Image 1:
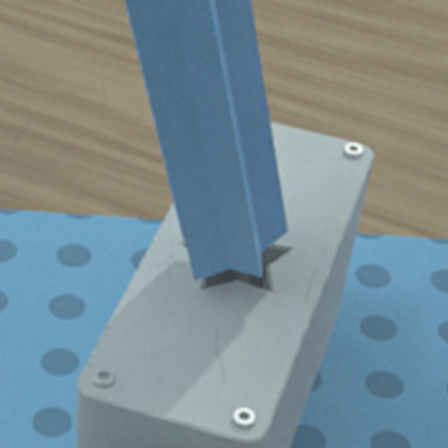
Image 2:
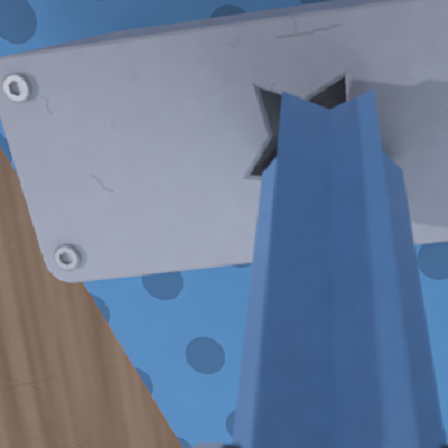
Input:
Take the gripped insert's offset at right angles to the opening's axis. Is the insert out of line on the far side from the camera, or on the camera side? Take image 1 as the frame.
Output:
On the camera side, 4 mm.
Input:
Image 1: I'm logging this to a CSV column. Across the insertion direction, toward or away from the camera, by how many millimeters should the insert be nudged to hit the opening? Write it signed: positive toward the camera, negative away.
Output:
-4
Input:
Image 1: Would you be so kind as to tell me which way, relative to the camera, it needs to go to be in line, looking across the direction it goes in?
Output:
Away from the camera
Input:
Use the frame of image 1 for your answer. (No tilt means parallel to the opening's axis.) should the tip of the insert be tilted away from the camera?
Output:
no
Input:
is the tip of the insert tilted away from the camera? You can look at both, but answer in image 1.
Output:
yes
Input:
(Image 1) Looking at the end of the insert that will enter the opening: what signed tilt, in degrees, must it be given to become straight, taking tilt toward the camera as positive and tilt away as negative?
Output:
3°
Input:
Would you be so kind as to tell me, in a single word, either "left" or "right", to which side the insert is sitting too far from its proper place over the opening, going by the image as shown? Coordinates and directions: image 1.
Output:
left
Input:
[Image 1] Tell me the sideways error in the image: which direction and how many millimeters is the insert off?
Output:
Left, 1 mm
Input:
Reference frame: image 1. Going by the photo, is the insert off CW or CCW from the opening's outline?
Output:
It's off 7° CW.
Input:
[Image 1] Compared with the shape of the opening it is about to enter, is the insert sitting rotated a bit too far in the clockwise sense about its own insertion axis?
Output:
Yes
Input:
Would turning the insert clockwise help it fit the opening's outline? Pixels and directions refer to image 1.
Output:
No.
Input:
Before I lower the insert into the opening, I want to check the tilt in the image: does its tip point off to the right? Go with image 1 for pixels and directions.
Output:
Yes
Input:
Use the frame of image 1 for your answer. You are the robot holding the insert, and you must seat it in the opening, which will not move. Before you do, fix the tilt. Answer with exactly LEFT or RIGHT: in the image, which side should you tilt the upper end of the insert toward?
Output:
RIGHT
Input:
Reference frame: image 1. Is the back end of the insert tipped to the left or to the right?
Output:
left
